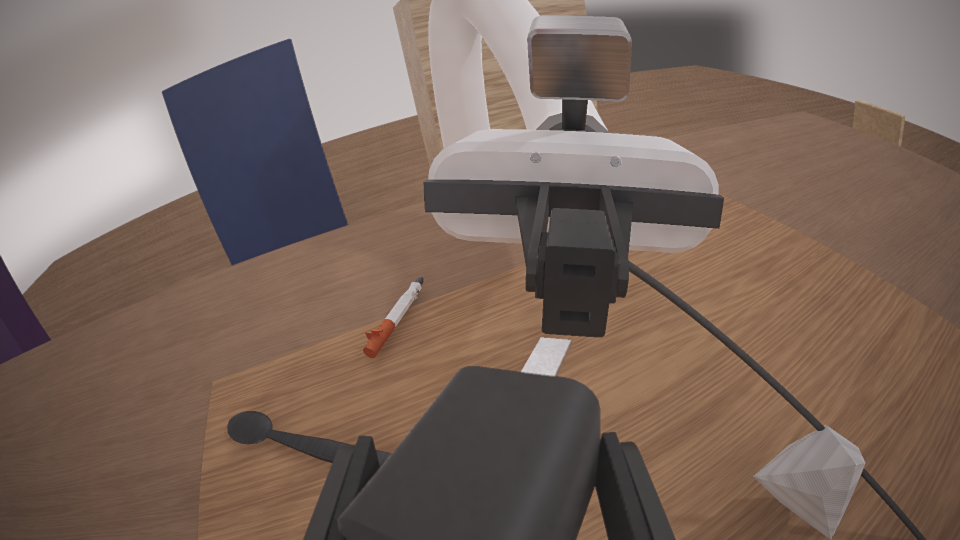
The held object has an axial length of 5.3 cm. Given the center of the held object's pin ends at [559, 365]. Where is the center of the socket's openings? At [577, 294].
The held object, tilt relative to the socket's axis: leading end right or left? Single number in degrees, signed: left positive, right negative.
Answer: -14
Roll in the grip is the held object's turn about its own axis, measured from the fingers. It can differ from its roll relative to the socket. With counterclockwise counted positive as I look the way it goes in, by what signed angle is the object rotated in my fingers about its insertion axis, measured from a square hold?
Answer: 10°
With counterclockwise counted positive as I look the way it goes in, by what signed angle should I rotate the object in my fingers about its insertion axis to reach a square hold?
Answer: -10°
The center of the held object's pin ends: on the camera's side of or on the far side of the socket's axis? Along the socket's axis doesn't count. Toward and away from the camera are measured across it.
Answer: far side
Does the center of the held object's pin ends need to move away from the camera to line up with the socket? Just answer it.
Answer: no
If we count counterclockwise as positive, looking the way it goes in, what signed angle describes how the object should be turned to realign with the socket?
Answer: -9°
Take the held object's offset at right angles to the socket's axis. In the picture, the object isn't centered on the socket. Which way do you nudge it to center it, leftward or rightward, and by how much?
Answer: Rightward, 4 mm
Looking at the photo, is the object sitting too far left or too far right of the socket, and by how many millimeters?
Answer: Too far left, 4 mm
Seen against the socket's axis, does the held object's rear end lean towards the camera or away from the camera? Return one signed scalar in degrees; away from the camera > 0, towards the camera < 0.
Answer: 2
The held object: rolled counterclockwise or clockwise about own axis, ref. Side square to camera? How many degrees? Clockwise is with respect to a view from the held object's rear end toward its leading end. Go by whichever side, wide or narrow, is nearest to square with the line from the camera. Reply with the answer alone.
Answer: counterclockwise, 24°
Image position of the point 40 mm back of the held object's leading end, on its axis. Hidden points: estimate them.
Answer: [475, 525]
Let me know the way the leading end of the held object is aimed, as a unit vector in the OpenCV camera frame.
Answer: [0.42, -0.42, 0.80]
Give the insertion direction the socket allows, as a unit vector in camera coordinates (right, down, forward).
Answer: [0.19, -0.41, 0.89]
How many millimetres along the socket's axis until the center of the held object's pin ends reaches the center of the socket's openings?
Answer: 22 mm
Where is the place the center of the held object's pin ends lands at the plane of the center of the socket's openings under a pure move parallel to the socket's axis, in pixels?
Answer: [562, 313]
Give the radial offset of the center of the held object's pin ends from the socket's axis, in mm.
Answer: 7 mm
